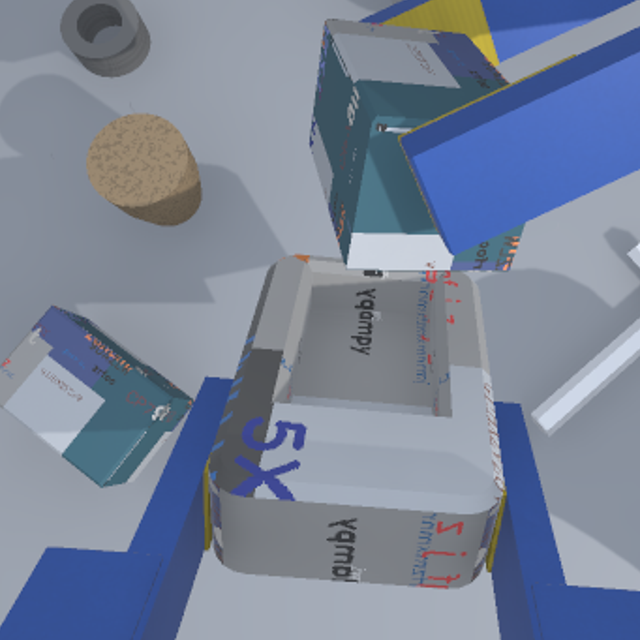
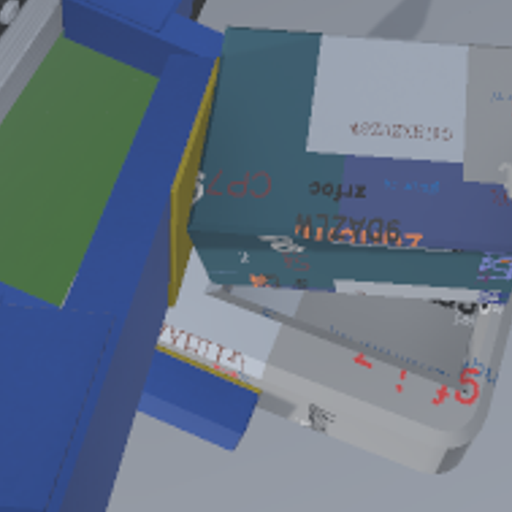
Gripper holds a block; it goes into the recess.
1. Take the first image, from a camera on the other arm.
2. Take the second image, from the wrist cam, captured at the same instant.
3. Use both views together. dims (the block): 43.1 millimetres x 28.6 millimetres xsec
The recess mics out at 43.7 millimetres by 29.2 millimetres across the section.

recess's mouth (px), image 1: (369, 328)
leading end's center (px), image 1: (399, 204)
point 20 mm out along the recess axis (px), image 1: (377, 248)
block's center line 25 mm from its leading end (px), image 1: (426, 79)
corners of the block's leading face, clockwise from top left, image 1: (312, 148), (436, 156), (502, 271), (349, 270)
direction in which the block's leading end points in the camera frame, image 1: [-0.19, 0.82, 0.54]
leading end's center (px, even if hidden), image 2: (368, 197)
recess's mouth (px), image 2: (368, 249)
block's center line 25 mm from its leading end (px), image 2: (367, 137)
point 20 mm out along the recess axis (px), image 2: (374, 205)
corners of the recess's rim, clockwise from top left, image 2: (287, 137), (506, 215), (460, 377), (219, 286)
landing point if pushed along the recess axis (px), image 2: (360, 266)
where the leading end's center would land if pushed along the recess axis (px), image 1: (384, 330)
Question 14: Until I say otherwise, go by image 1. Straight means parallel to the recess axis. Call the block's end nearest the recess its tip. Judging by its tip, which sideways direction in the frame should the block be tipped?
Right
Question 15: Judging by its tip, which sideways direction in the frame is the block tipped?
Left
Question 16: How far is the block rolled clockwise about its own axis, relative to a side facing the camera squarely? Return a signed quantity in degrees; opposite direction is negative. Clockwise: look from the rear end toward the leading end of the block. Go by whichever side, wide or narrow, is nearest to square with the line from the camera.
-20
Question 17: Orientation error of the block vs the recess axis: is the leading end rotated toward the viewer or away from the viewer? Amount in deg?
away, 1°
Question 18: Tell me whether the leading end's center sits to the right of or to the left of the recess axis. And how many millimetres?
right, 3.3 mm
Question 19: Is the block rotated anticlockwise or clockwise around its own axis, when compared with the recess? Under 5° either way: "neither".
anticlockwise
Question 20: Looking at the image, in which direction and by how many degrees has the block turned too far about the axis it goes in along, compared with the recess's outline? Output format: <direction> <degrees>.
counterclockwise 15
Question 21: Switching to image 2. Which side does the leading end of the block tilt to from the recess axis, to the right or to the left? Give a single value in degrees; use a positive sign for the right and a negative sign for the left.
+3
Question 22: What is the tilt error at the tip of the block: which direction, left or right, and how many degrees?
Right, 3°
